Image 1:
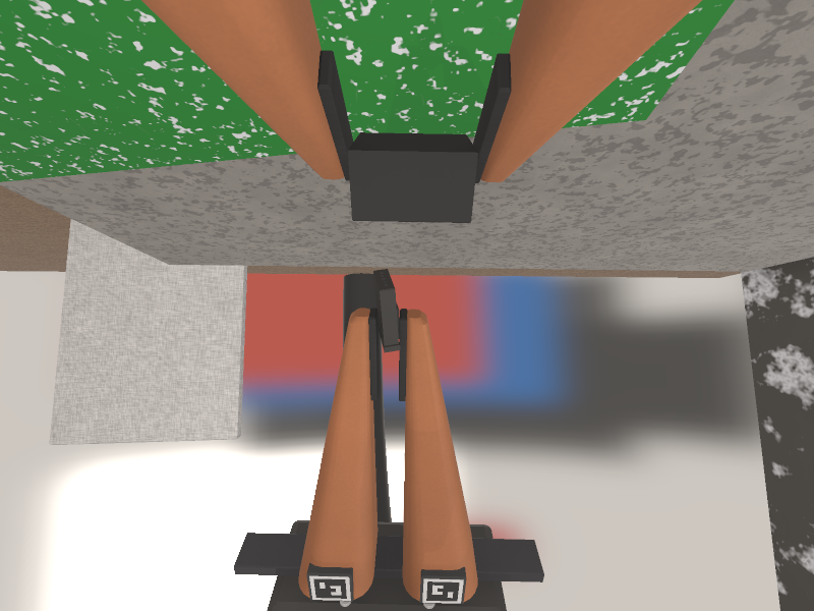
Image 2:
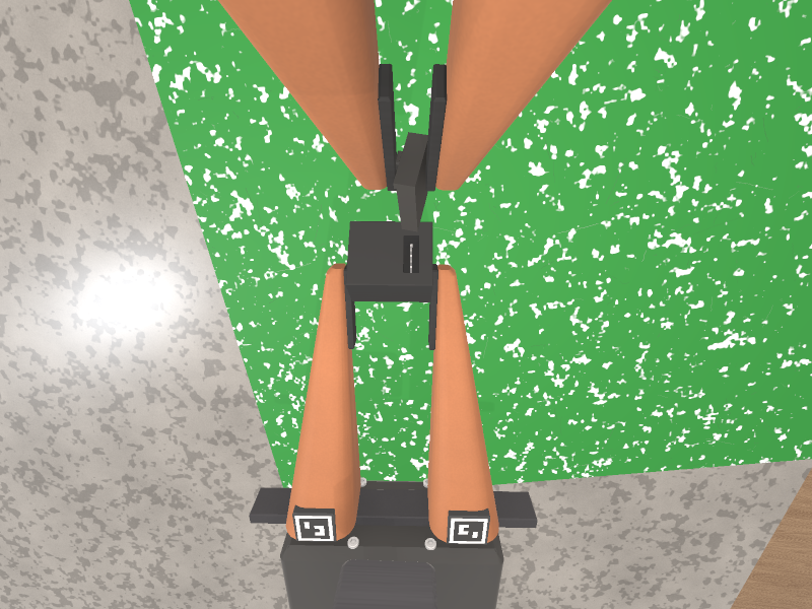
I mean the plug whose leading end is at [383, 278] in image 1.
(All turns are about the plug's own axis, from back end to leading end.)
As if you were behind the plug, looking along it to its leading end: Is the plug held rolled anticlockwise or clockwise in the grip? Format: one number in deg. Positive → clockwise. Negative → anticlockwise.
+13

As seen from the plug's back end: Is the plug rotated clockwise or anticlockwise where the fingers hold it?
Clockwise

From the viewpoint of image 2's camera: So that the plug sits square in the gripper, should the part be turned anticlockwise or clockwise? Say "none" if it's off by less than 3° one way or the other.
Anticlockwise

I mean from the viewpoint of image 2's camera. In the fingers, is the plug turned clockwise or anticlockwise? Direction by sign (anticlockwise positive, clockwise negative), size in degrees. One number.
-13
